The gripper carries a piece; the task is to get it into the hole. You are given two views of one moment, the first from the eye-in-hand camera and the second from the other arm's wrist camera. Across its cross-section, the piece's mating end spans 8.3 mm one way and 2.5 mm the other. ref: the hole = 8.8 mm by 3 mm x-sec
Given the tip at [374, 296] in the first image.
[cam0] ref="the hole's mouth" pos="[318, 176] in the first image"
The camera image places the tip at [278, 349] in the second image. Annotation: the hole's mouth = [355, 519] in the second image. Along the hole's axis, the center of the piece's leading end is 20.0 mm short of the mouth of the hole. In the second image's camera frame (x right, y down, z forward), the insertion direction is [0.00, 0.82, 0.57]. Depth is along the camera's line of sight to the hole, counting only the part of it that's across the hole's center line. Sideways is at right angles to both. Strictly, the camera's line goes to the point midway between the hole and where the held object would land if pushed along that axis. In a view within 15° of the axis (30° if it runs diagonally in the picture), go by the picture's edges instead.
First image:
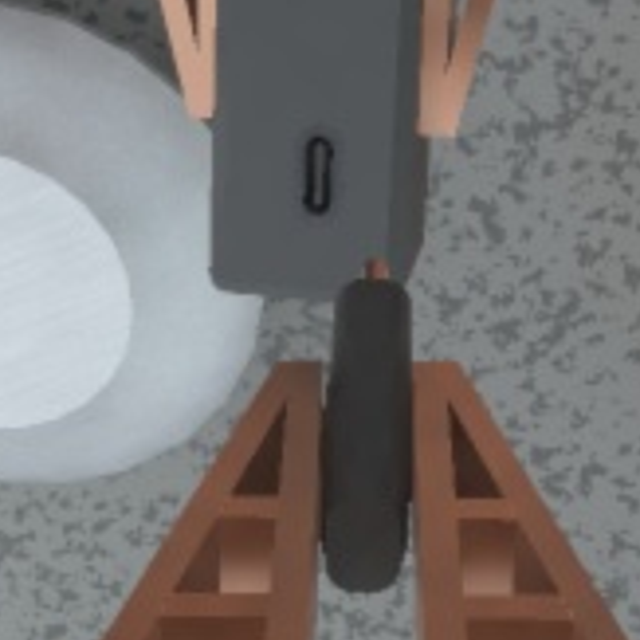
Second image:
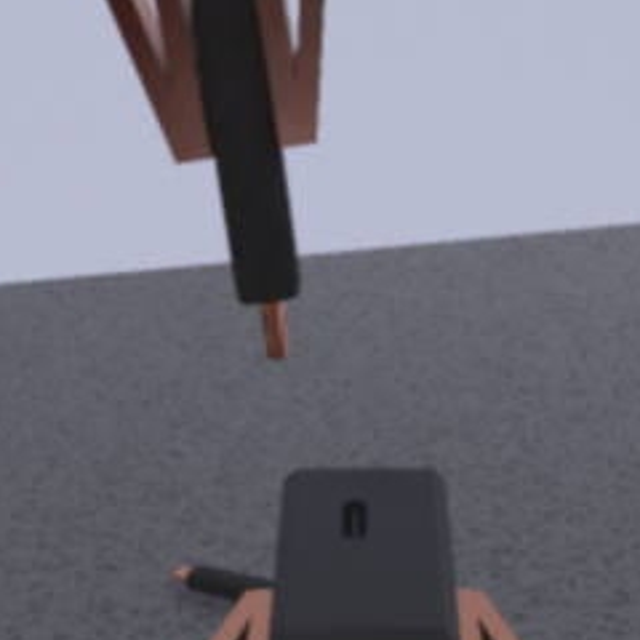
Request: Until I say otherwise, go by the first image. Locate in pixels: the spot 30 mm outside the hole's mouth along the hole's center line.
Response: [266, 252]

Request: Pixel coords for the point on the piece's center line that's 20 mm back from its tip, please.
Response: [370, 396]

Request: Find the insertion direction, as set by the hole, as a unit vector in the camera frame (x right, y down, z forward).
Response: [0.15, -0.32, 0.94]

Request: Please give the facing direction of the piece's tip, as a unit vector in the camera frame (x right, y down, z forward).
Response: [0.04, -0.47, 0.88]

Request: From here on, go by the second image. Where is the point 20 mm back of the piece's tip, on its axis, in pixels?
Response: [252, 179]

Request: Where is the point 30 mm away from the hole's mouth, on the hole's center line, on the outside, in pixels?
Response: [354, 293]

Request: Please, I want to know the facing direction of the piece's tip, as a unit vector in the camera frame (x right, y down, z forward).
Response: [0.12, 0.89, 0.43]

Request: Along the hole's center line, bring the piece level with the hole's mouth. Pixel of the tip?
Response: [284, 492]

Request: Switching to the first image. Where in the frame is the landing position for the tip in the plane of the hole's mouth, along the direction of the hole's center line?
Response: [399, 241]

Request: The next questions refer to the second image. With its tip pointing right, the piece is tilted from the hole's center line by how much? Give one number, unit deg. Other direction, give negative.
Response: +6

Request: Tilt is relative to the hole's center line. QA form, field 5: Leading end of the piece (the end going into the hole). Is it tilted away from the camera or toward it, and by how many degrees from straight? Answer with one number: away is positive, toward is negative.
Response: -9°

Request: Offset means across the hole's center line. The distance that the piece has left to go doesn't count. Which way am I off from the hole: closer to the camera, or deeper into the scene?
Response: Deeper into the scene.

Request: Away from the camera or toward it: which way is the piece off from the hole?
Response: away

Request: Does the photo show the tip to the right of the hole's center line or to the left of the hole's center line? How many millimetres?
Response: left, 9 mm

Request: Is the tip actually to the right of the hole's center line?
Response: no

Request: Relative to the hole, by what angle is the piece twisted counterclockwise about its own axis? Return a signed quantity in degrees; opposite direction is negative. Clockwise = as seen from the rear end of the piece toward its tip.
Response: +2
